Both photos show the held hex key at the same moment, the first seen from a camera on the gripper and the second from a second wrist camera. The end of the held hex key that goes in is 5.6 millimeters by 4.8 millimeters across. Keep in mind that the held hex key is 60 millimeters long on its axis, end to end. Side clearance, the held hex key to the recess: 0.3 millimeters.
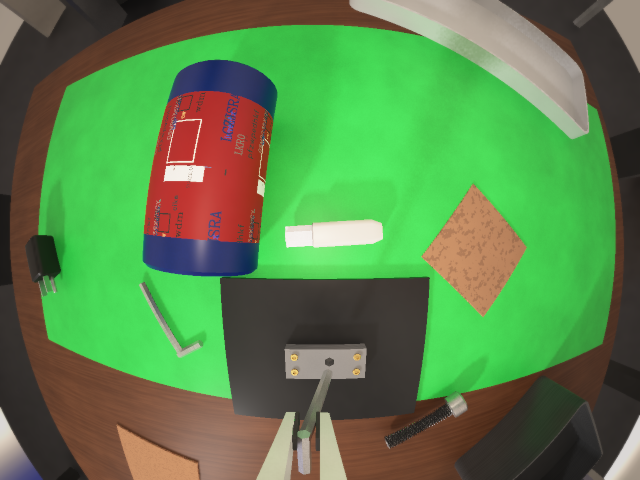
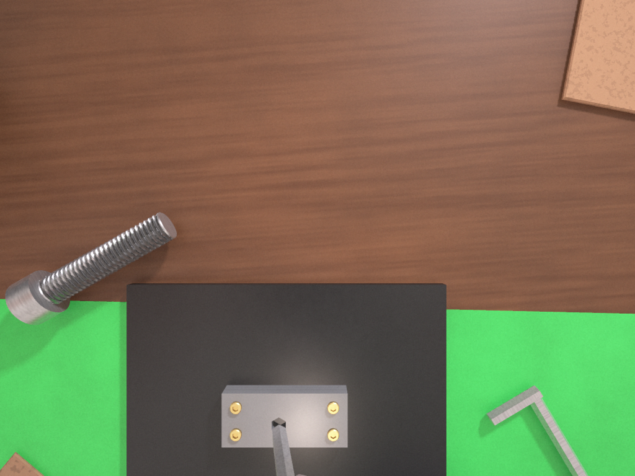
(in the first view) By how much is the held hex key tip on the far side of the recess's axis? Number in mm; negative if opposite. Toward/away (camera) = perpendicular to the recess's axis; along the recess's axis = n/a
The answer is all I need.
2.4

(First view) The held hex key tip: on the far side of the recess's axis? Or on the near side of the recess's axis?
far side

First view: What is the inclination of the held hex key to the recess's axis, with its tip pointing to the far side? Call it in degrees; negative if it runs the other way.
1

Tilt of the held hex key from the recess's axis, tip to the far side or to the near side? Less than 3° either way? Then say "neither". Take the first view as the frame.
neither

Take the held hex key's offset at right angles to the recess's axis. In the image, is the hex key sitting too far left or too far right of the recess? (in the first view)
Left

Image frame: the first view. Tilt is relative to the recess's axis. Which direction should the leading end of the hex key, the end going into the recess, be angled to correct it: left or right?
left

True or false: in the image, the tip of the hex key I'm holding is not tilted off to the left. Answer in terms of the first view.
True
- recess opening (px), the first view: (329, 362)
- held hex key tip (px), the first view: (328, 372)
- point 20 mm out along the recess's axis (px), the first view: (330, 378)
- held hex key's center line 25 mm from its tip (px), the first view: (319, 396)
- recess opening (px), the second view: (278, 425)
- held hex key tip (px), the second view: (278, 431)
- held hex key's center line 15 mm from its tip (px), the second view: (282, 457)
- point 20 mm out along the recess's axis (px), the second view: (272, 457)
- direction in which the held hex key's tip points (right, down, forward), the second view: [-0.19, -0.01, 0.98]
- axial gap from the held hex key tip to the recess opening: 9.1 mm
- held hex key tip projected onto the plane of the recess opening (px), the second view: (281, 419)
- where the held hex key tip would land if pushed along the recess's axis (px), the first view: (327, 365)

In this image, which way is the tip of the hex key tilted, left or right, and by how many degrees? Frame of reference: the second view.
Left, 11 degrees
